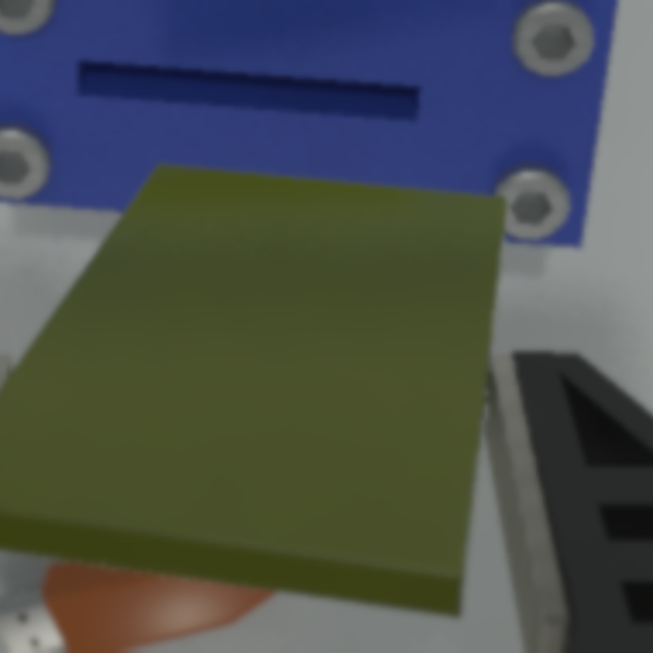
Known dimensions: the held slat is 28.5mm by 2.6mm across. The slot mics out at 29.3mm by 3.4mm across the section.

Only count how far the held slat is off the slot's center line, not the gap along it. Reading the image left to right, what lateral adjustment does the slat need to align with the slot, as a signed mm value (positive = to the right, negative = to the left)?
-7 mm

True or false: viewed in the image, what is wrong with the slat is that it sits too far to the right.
True

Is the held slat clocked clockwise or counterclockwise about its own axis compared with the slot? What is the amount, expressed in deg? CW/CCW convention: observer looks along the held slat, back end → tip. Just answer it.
counterclockwise, 3 degrees

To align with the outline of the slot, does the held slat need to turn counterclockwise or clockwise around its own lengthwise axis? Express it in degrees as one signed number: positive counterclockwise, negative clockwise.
-3

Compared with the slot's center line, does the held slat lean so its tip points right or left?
right

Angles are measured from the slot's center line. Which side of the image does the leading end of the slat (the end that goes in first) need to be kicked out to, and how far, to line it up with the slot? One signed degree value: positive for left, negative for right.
9°

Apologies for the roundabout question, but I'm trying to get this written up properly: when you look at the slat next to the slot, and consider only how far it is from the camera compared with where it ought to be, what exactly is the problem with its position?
It's too far from the camera

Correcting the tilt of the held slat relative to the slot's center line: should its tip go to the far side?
no

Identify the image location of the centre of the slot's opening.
(247, 90)

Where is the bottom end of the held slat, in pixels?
(328, 193)

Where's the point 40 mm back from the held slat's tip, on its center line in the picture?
(223, 456)

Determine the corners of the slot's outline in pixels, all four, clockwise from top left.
(78, 59), (420, 86), (417, 121), (76, 95)

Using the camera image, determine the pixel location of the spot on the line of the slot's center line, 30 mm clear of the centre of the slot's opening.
(229, 296)

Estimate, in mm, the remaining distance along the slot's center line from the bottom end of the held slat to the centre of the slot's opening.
9 mm

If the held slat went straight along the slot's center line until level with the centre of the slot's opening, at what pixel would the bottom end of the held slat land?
(328, 139)
